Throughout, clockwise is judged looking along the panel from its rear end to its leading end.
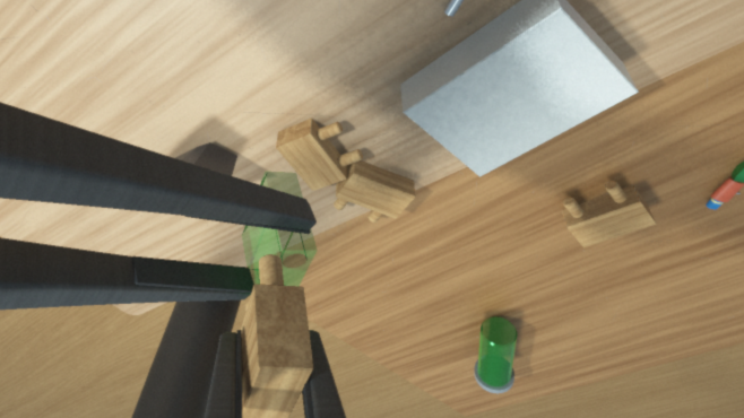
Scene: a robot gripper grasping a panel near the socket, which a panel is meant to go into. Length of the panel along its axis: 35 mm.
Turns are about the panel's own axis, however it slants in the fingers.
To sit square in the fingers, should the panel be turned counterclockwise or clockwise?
counterclockwise
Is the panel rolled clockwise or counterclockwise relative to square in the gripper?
clockwise
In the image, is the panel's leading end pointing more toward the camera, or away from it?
away
